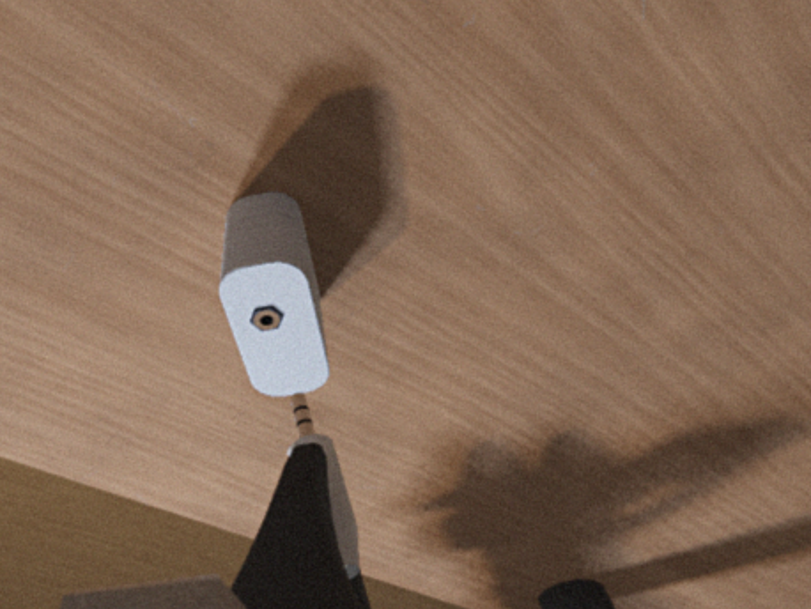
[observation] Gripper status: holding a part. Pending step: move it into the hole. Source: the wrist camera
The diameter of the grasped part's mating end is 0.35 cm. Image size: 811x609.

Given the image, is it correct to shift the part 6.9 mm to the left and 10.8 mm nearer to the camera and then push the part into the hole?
Not yet. That move goes the wrong way. Swing the part's back end 8.3° to the left, pivoting on its leading end. Shift the part 6.9 mm to the left and 10.8 mm further from the camera. Then push it straight in.
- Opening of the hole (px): (266,320)
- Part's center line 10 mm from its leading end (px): (306,432)
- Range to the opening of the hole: 16.5 cm
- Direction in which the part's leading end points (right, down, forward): [-0.19, -0.61, 0.77]
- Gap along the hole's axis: 37.4 mm
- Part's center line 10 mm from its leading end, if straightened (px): (299,432)
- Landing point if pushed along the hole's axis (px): (290,290)
